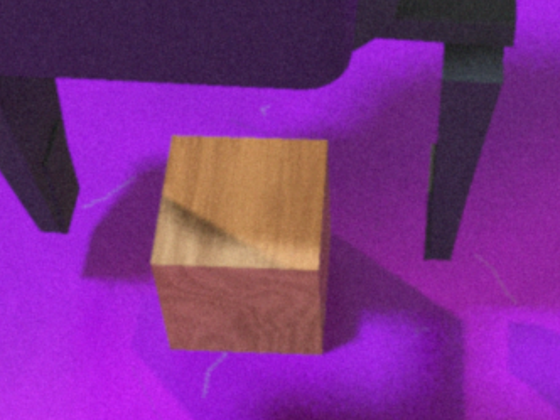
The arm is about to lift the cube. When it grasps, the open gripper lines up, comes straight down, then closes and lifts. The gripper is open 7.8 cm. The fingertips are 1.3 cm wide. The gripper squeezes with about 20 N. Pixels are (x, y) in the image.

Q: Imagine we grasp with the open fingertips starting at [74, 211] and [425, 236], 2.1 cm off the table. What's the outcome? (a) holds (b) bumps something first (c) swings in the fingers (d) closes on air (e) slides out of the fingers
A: a
